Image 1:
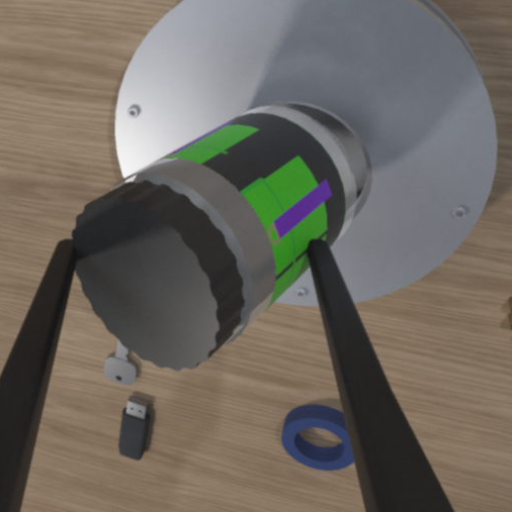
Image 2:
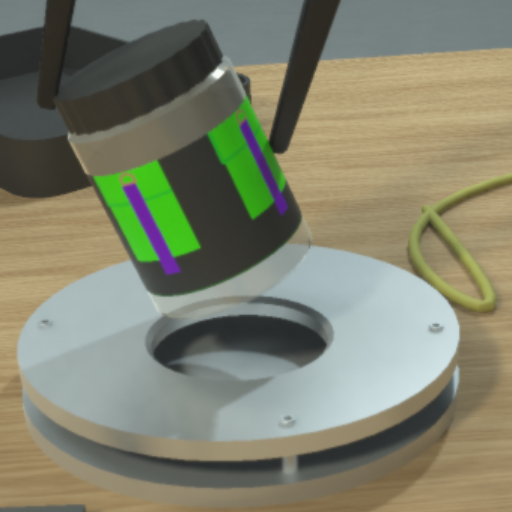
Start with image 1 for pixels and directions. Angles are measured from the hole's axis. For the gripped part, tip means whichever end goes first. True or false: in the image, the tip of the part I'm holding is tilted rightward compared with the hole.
True

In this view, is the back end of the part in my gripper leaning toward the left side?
Yes

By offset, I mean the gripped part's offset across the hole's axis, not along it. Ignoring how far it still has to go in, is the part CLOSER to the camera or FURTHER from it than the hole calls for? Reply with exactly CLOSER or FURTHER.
CLOSER

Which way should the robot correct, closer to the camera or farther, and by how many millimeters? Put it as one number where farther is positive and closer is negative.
+8.2 mm

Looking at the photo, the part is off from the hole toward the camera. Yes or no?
Yes
